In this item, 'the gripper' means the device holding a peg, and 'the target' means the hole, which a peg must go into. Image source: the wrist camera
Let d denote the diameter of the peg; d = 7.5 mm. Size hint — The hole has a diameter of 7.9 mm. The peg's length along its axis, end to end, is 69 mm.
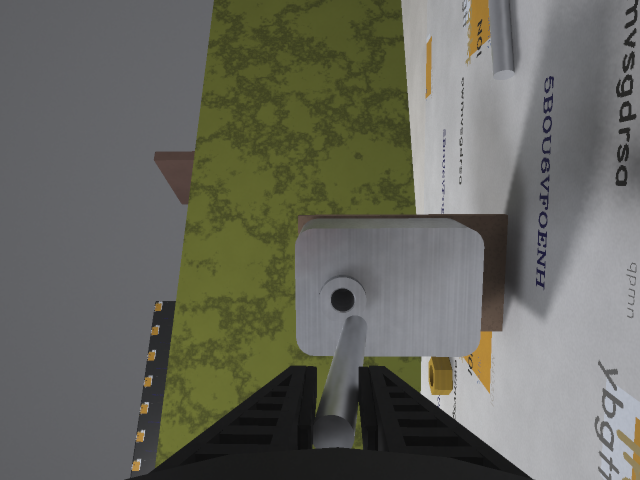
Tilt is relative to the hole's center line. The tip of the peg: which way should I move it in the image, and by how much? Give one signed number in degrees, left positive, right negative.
5.0°
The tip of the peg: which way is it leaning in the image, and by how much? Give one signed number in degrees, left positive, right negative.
-5.0°
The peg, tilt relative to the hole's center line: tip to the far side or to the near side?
Far side
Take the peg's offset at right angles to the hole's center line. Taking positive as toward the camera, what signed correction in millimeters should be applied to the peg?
+5 mm
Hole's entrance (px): [342, 300]
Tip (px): [355, 327]
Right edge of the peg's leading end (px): [367, 326]
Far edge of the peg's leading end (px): [356, 339]
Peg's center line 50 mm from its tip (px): [341, 391]
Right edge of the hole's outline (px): [354, 299]
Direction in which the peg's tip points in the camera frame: [0.13, -0.09, 0.99]
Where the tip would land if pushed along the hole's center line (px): [353, 314]
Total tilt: 6.3 deg
